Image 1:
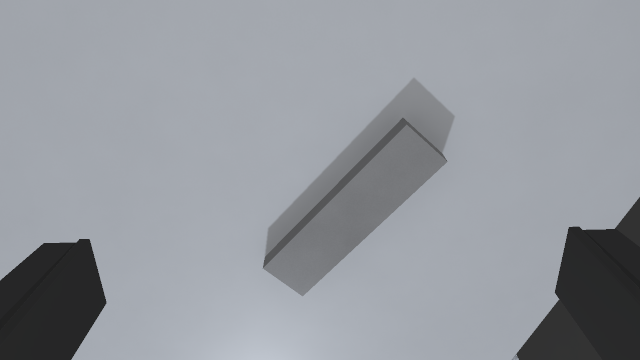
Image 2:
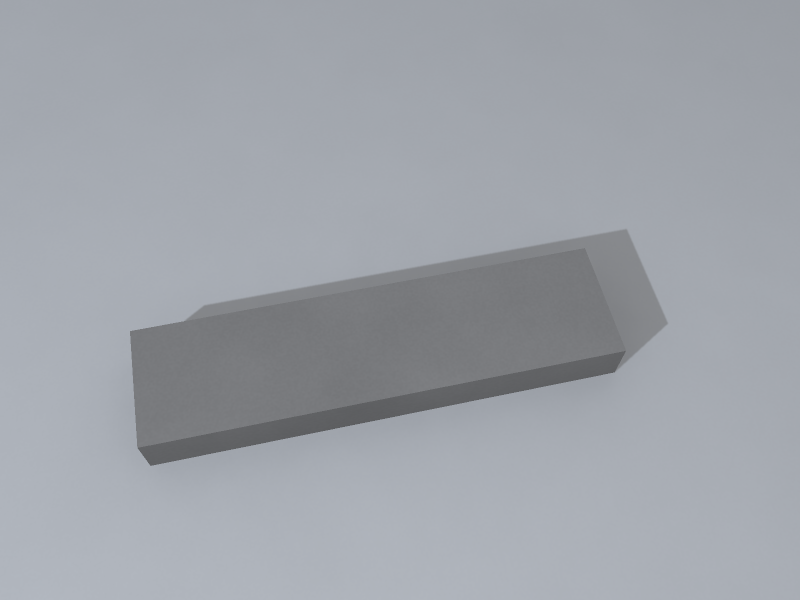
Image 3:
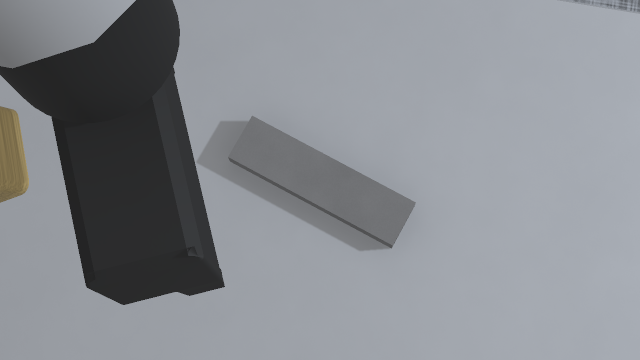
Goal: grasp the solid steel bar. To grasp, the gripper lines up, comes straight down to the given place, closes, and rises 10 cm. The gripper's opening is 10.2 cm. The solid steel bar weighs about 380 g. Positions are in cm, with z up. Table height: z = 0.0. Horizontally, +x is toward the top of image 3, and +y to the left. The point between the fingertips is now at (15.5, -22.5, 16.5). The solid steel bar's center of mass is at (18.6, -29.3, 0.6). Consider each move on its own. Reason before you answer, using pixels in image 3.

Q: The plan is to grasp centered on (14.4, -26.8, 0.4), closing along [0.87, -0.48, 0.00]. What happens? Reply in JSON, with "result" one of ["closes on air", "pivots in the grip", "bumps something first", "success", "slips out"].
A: Open fingertips: (243, 315) and (321, 178)
Their height above the table: 0.4 cm
Way in: a finger hits the solid steel bar at (310, 168).
Answer: {"result": "bumps something first"}

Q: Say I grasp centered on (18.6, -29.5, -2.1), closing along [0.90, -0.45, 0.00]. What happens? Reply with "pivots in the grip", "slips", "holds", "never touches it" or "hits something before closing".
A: Open fingertips: (290, 257) and (357, 125)
Their height above the table: -2.1 cm
Way in: a finger hits the table at (348, 109).
Answer: hits something before closing

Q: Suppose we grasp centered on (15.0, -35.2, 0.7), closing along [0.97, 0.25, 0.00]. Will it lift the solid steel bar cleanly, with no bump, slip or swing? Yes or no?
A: Open fingertips: (393, 161) and (435, 313)
Their height above the table: 0.7 cm
Way in: clear.
The fingers overlap it by 0.6 cm from their tips.
They meet a corner or a slope.
That's too steep for friction to hold.
Answer: No
